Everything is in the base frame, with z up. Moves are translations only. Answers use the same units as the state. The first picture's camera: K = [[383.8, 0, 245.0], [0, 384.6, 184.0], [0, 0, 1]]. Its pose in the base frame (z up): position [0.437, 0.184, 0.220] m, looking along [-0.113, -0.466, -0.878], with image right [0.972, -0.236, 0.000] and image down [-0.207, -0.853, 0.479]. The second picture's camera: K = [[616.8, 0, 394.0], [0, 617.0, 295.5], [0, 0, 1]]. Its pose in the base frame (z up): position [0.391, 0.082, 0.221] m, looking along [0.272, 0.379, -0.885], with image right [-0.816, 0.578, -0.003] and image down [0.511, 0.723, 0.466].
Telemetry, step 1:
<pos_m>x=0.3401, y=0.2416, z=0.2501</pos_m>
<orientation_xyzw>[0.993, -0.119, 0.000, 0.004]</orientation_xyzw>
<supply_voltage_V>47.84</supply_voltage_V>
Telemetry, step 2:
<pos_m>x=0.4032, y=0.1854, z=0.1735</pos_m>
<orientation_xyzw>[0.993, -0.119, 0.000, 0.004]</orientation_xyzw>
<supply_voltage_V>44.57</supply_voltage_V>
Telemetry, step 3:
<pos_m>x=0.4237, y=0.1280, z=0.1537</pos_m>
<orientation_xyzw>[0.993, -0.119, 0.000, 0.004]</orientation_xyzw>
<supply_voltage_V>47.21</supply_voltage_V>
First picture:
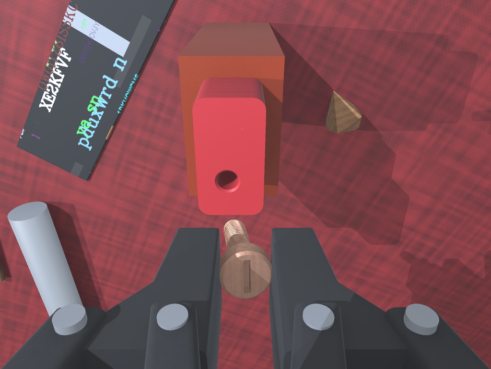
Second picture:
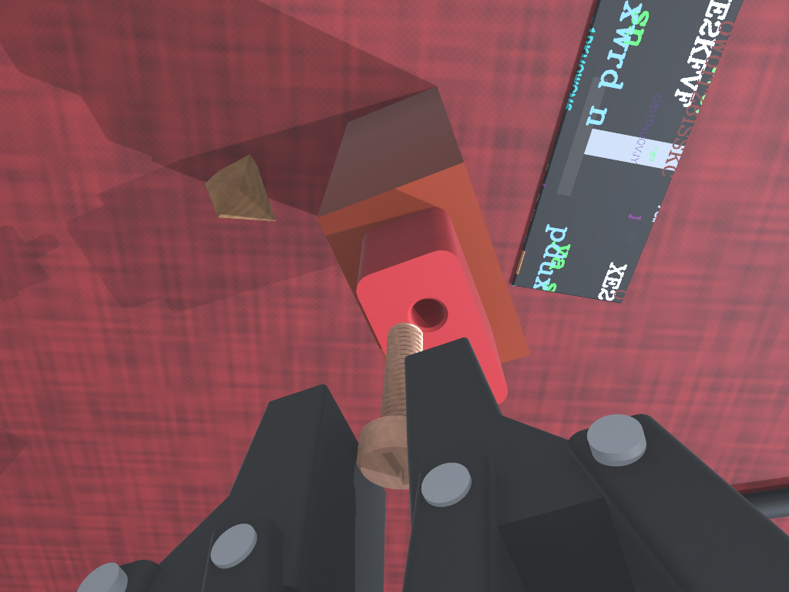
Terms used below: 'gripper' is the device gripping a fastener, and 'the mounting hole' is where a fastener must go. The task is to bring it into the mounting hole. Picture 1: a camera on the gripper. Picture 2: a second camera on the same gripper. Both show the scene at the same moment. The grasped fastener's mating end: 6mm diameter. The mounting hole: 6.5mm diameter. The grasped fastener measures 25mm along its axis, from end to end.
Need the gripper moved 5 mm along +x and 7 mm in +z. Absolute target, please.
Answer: x=0.4287, y=0.1280, z=0.1607
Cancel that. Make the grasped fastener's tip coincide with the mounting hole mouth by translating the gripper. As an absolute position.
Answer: x=0.4230, y=0.1347, z=0.1382
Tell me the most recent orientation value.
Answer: [0.993, -0.119, 0.000, 0.004]
